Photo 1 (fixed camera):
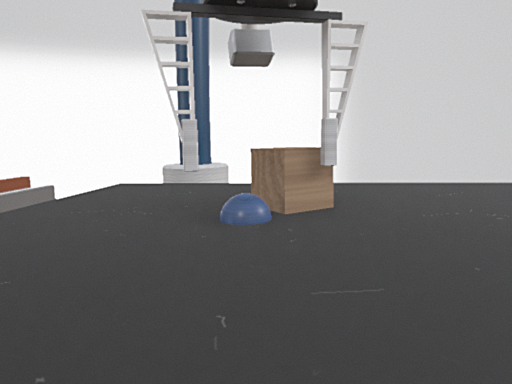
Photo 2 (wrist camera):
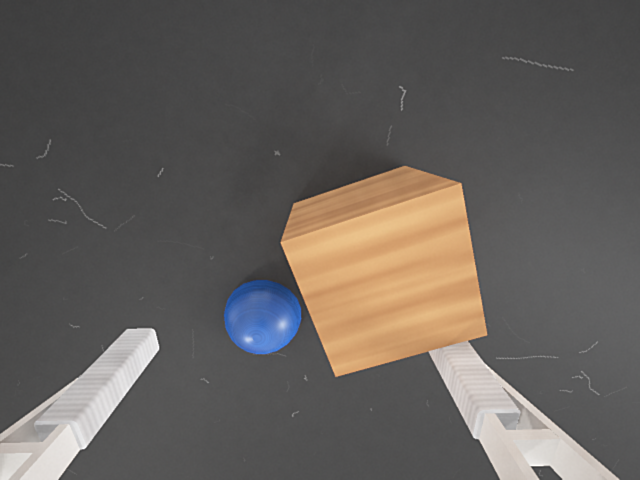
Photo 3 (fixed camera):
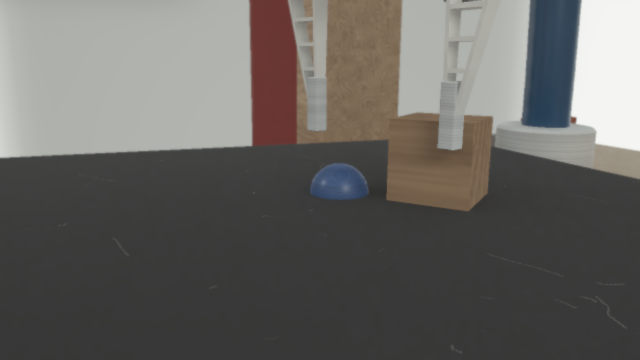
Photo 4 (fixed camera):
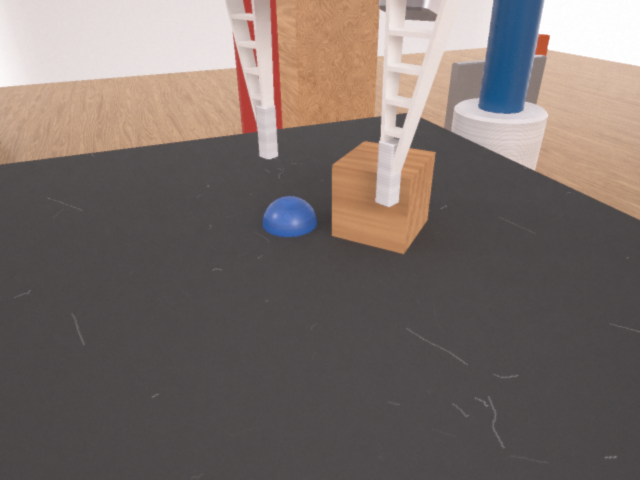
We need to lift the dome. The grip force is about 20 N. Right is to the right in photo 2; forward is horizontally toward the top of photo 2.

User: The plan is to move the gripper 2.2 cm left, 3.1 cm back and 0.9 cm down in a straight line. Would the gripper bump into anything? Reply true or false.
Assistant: false
